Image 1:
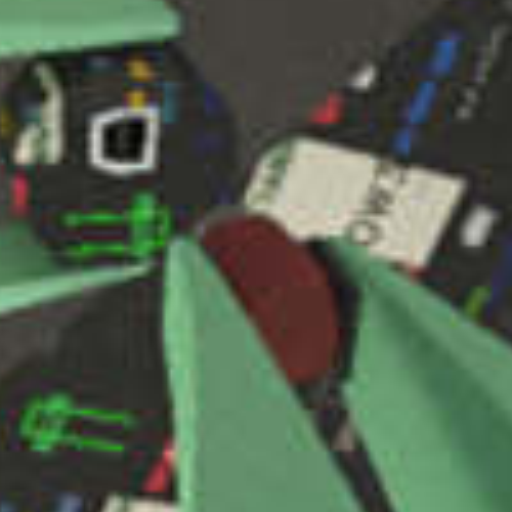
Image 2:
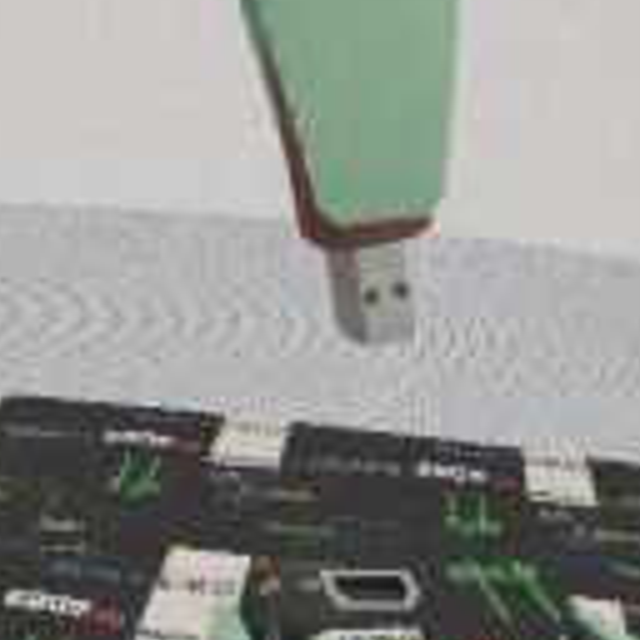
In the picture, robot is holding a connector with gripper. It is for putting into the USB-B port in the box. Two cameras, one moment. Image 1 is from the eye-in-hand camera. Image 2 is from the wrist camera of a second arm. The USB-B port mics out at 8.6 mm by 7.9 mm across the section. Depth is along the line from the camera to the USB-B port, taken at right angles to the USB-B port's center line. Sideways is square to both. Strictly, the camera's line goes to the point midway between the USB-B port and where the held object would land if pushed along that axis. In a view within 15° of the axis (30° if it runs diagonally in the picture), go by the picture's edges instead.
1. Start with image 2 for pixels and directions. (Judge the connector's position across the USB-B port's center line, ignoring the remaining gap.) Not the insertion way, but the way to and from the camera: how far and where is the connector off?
6.0 mm too far from the camera
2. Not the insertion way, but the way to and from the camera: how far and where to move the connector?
6.0 mm closer to the camera
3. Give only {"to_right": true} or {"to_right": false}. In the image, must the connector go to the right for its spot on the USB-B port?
{"to_right": true}
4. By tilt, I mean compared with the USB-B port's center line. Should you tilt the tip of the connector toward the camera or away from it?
toward
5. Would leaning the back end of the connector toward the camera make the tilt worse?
Yes
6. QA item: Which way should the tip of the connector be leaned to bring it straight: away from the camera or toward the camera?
The tip should be leaned 11° toward the camera.
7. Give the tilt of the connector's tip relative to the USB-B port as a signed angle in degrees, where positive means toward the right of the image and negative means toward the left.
+11°
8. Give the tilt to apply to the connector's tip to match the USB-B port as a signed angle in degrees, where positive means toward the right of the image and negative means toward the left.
-11°
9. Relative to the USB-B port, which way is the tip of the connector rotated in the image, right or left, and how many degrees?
Right, 11 degrees
